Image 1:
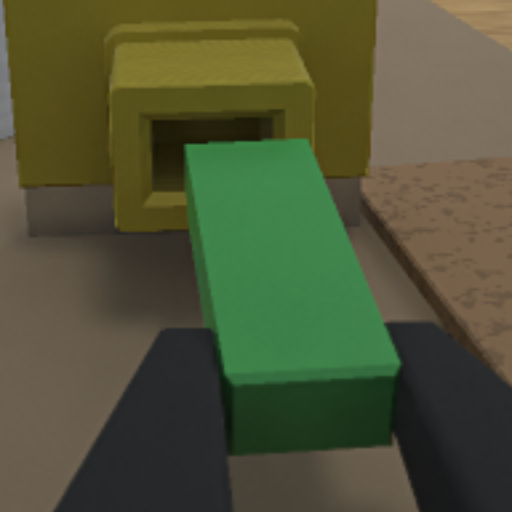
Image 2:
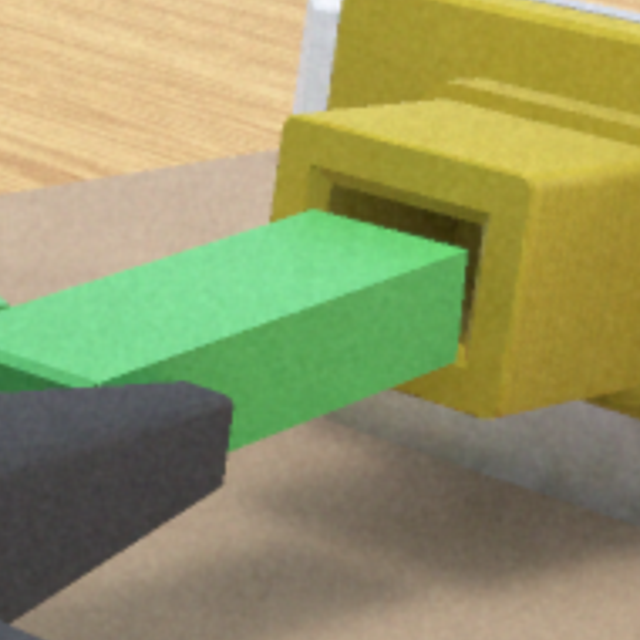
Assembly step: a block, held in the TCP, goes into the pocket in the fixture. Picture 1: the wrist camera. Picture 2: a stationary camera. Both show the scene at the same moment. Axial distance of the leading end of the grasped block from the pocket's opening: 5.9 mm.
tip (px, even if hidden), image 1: (245, 172)
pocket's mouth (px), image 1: (212, 159)
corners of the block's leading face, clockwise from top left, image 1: (190, 146), (300, 141), (298, 196), (190, 202)
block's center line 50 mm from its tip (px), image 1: (299, 369)
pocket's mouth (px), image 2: (386, 264)
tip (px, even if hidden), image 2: (388, 282)
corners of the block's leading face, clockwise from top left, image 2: (324, 217), (464, 254), (454, 349), (317, 309)
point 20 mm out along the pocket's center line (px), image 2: (264, 283)
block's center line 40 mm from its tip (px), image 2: (139, 372)
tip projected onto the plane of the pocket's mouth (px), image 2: (423, 277)
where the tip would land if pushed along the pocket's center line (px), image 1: (242, 159)

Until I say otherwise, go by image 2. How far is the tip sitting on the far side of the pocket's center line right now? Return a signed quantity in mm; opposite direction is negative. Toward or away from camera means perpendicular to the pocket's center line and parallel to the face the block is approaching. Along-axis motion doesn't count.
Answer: -4.5

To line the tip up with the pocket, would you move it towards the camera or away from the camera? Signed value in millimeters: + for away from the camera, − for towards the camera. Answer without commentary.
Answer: 4.5

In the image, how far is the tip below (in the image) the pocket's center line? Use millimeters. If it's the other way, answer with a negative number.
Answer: 1.9

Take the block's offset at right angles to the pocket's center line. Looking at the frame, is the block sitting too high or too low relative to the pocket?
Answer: Too low

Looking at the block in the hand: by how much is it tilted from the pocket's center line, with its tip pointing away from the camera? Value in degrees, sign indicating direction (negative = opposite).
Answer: 0

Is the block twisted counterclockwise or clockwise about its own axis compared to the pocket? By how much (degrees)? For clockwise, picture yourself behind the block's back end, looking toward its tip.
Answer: 0 degrees

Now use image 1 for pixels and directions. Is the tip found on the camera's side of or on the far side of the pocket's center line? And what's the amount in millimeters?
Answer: far side, 0.9 mm

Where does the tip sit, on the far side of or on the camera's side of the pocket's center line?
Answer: far side
